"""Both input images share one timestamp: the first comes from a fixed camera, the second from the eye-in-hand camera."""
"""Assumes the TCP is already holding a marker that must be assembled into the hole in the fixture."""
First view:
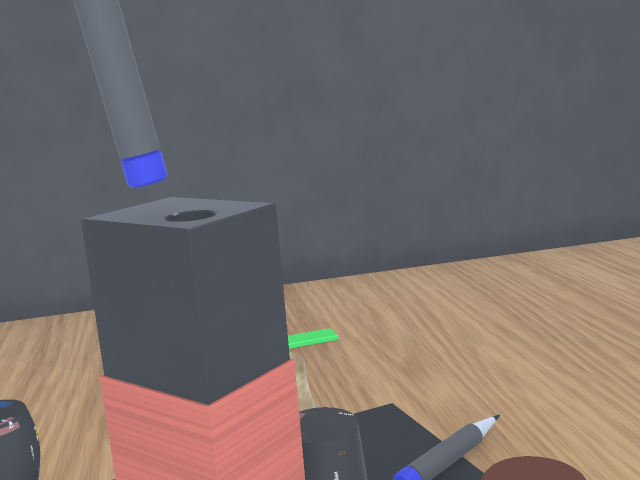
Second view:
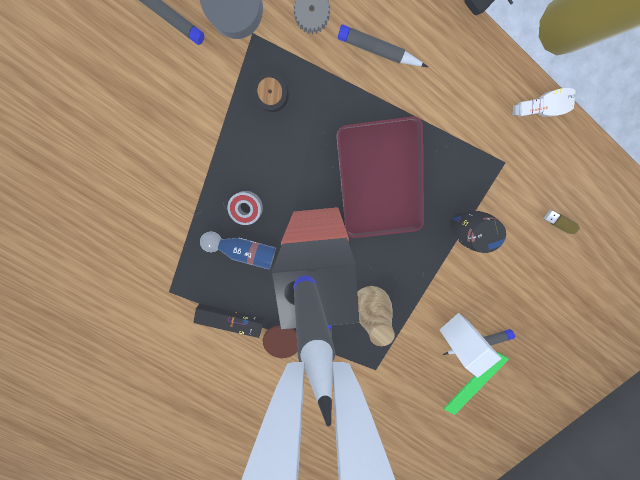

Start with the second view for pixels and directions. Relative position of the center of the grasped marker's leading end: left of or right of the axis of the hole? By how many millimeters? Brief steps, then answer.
Leading end at [304, 285], hole at [298, 293]
Gap along the axis ≈ 12.5 mm
Pushed straight in, it lands at [305, 276]
Its miss has a component of 5.1 px right
Scale that way ≈ 1.62 px/mm
Offset = 5.1 / 1.62 = 3.1 mm
Answer: right, 3.1 mm

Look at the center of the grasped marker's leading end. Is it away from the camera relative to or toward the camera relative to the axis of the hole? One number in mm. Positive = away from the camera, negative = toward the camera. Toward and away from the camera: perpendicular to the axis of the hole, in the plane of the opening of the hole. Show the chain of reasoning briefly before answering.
The second view: leading end at [304, 285], hole at [298, 293]
The first view: leading end at [148, 182], hole at [190, 215]
Let g be the gap along the axis, d the offset away from the second view's camera, and s the offset to the right in the second view
s ≈ 3.2 mm
In the second view it looks -4.6 mm out along the axis: 0.47 g + 0.88 d - 0.02 s = -4.6
In the first view it looks 11.7 mm out along the axis: 0.98 g + 0.09 d + 0.16 s = 11.7
Solving: g = 12.5 mm, d = -11.8 mm
Answer: -11.8

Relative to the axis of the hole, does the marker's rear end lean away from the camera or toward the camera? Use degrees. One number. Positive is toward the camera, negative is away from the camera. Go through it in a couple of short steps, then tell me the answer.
If it were straight, the marker would be seen about 27° from end-on
It's seen about 20° from end-on
Its rear end leans 27 - 20 = 7° toward the camera, so its leading end points away from the camera
Answer: 7

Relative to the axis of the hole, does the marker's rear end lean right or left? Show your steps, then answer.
Leading end at [304, 285]
50 mm back along its center line: [312, 329]
If it were straight, that would be at [299, 341]
The difference has a component of 11.4 px right
At about 2.49 px/mm, that's 11.4 / 2.49 = 4.6 mm
Its rear end leans asin(4.6 / 50) = 5° that way, so its leading end points left
Answer: right
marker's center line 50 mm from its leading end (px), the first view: [102, 23]
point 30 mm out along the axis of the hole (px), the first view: [179, 123]
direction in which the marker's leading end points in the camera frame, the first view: [0.23, 0.95, 0.22]
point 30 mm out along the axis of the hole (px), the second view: [294, 320]
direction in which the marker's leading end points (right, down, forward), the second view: [-0.11, -0.20, 0.97]
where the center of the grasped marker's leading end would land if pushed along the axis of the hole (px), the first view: [153, 221]
